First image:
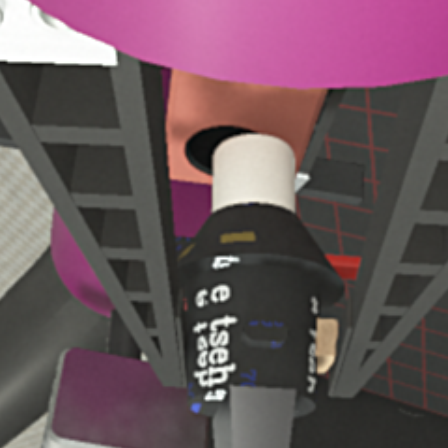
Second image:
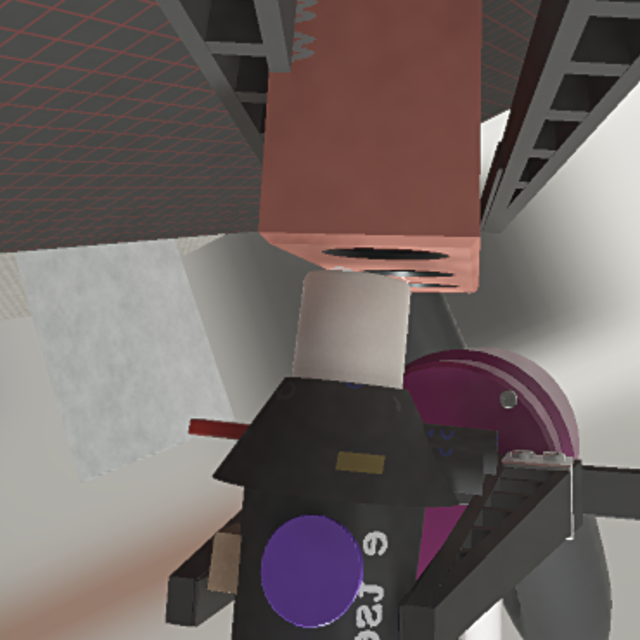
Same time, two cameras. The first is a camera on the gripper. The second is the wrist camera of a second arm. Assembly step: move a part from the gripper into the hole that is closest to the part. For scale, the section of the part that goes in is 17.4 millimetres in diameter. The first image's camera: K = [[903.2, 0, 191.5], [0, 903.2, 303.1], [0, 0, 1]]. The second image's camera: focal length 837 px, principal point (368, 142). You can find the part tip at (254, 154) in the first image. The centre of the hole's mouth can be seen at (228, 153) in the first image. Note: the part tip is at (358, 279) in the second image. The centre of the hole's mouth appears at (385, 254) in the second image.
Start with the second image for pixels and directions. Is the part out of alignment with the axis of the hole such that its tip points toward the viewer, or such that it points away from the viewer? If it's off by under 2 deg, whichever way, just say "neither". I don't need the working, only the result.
Away
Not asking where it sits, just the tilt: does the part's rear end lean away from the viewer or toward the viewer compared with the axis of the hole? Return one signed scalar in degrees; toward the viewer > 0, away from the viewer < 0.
5
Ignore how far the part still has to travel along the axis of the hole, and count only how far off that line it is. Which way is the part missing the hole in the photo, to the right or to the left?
It's missing it to the left.
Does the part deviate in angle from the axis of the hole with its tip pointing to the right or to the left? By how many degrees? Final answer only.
4 deg right
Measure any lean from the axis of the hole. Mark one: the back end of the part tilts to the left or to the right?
left
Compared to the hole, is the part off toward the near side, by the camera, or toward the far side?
Toward the far side, 6.2 mm.
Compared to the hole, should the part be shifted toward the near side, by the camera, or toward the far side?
Toward the near side, 6.2 mm.
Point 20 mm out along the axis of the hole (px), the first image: (222, 229)
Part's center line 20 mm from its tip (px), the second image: (344, 408)
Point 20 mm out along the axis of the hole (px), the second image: (381, 387)
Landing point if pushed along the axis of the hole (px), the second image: (358, 256)
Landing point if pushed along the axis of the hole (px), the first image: (254, 140)
